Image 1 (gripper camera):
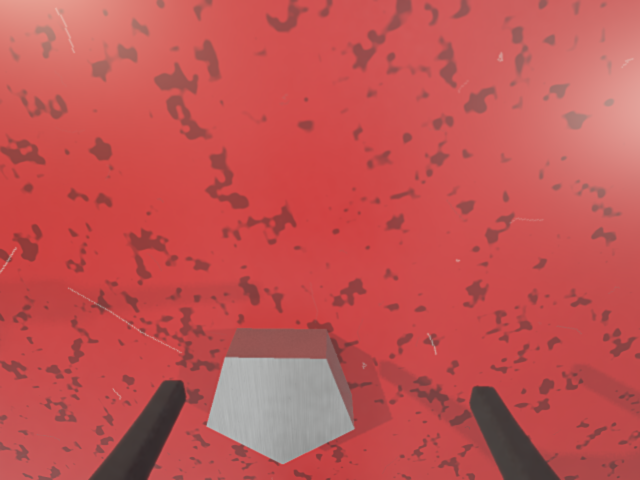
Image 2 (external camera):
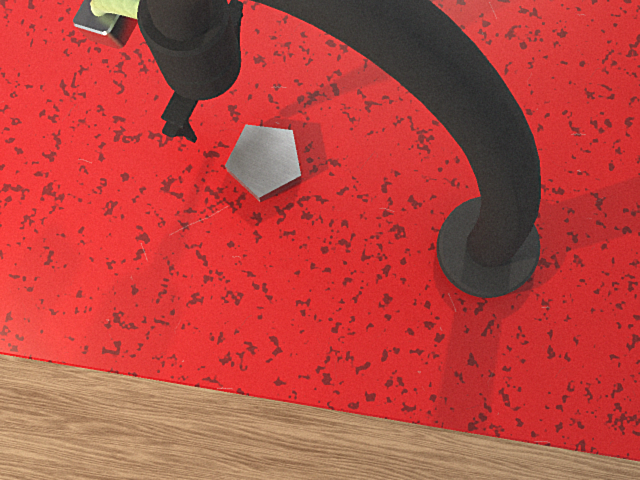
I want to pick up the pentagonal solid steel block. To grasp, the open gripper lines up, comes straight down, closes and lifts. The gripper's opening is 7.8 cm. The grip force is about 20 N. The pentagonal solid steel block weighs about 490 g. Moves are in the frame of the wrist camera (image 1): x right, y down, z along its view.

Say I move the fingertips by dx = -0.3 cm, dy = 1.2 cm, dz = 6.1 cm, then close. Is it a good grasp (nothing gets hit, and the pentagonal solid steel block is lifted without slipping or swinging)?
No
